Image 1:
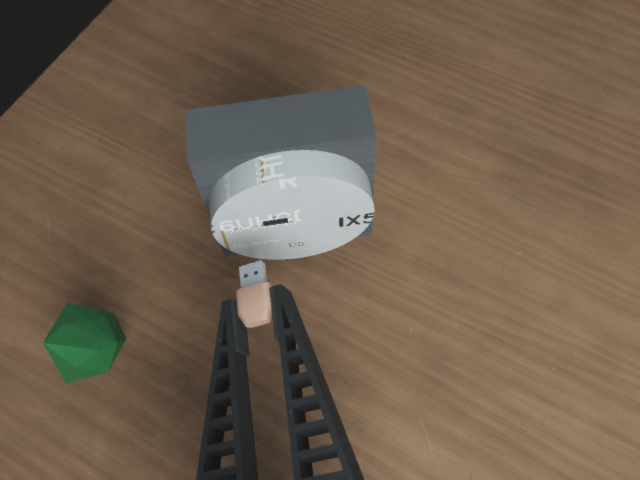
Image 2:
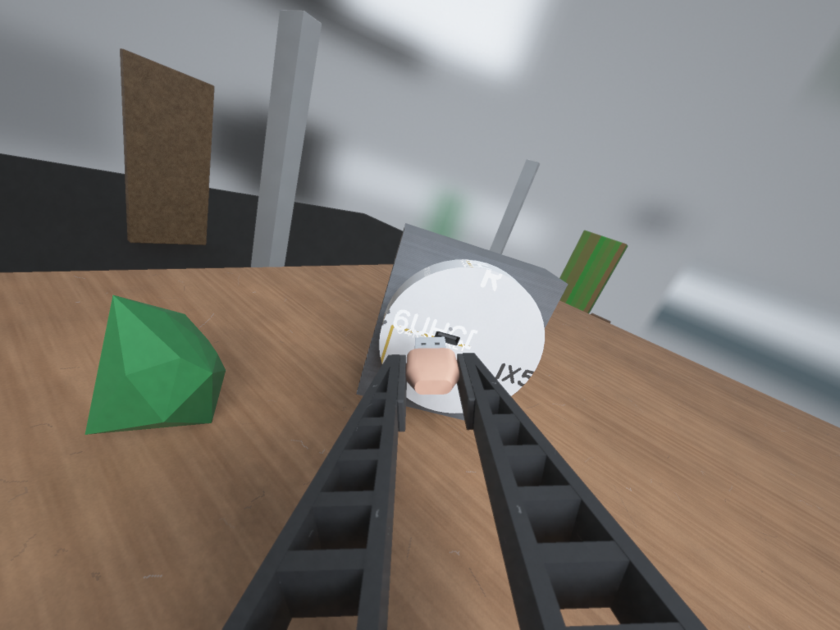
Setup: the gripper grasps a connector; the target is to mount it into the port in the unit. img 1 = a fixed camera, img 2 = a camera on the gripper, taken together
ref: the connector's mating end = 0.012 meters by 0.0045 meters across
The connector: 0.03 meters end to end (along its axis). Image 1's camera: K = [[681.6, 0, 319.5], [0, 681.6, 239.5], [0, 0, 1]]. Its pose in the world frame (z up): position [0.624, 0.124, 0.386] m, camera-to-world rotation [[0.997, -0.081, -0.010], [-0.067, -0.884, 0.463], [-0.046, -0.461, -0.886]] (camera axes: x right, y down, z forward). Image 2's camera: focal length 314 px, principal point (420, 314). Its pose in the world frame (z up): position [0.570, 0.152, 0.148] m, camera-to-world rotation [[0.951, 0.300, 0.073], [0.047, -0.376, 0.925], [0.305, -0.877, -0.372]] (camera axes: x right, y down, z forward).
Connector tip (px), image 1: (251, 264)
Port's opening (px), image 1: (275, 222)
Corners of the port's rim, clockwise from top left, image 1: (262, 221), (287, 217), (288, 222), (263, 226)
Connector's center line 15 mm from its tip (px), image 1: (254, 293)
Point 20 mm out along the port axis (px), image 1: (279, 256)
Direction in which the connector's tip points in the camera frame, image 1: [-0.14, -0.88, 0.45]
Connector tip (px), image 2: (429, 341)
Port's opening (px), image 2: (446, 338)
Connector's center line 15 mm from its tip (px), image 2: (431, 361)
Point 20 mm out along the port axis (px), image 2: (451, 359)
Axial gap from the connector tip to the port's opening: 26.5 mm
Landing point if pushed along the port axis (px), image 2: (427, 315)
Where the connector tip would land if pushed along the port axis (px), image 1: (247, 217)
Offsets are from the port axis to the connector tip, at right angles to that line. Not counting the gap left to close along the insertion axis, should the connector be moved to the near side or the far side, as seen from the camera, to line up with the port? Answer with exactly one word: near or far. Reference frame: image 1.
far
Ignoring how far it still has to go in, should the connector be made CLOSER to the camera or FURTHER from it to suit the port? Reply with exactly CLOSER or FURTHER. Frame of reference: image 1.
FURTHER
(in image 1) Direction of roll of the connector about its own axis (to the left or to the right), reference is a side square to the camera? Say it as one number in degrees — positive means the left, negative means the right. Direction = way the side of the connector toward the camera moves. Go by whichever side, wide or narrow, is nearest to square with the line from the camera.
24
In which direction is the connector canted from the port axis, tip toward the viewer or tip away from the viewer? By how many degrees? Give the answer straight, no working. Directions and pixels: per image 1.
1° toward
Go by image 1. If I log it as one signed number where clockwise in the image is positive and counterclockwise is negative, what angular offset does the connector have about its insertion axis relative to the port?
-19°
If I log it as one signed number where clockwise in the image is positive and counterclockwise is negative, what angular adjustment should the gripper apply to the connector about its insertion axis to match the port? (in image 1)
19°
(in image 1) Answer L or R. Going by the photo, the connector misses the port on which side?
L
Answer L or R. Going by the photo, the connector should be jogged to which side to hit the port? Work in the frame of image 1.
R
